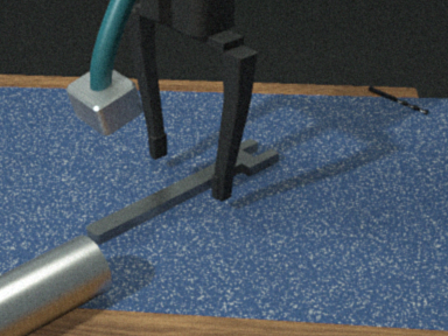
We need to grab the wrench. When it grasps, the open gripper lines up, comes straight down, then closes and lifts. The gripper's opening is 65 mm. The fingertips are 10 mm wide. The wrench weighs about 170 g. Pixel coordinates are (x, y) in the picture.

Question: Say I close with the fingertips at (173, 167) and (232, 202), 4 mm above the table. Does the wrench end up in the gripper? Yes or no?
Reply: Yes
